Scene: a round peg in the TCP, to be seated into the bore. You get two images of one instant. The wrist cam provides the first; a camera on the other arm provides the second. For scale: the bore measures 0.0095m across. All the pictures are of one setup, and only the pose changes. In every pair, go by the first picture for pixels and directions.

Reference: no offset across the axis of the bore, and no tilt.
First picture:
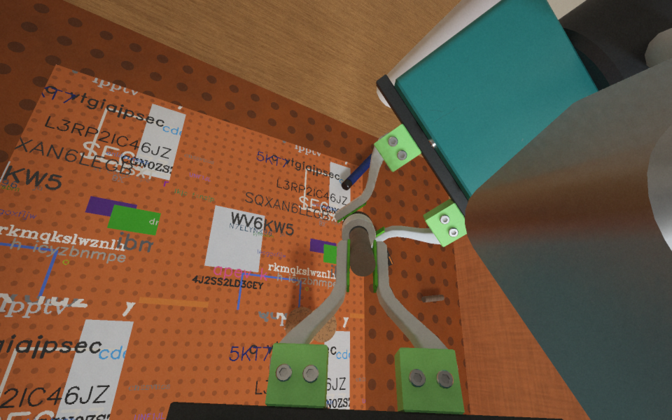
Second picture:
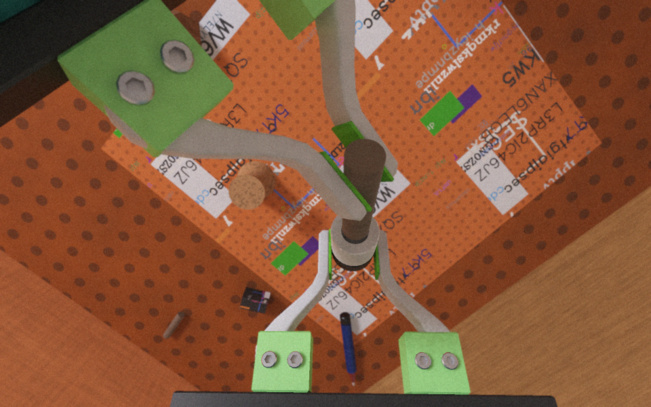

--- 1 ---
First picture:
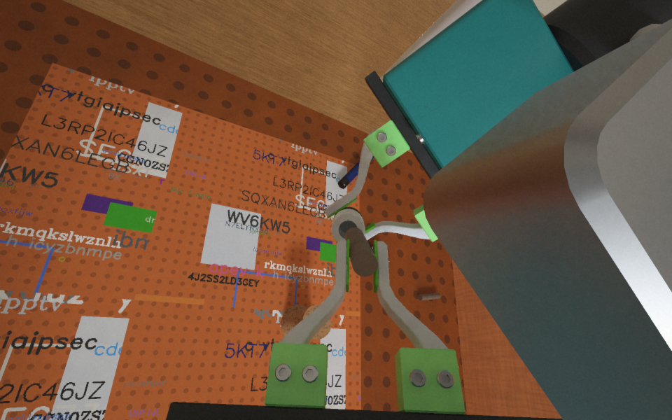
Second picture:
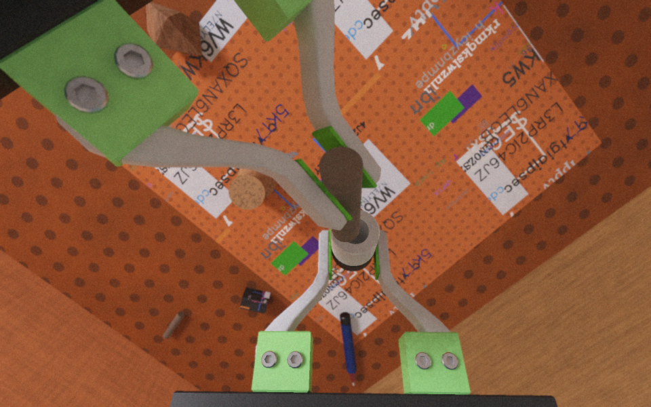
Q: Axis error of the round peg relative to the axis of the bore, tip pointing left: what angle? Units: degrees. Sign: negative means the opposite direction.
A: +4
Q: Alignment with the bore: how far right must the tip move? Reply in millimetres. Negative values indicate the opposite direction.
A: -2.9
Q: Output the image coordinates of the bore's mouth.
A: (348, 230)
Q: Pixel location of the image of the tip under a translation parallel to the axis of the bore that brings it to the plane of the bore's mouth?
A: (354, 234)

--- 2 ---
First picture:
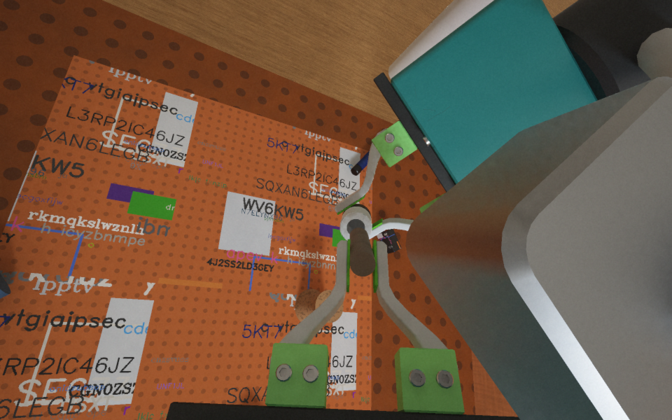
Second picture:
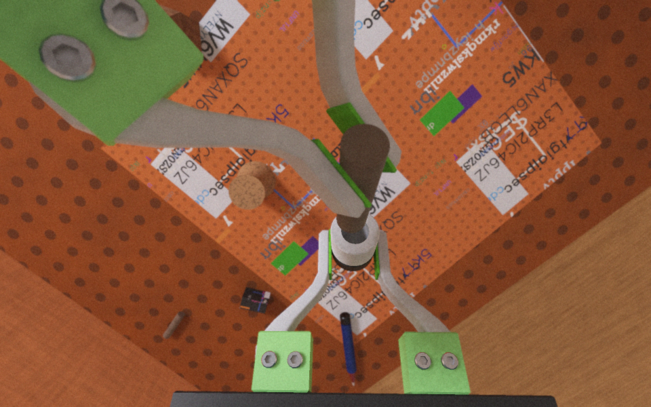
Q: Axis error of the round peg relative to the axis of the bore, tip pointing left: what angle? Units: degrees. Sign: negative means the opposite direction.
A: +3
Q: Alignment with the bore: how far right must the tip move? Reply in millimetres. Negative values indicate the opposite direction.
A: -1.8
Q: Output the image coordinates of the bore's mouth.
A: (355, 227)
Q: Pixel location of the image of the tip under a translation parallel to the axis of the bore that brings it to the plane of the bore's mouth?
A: (359, 229)
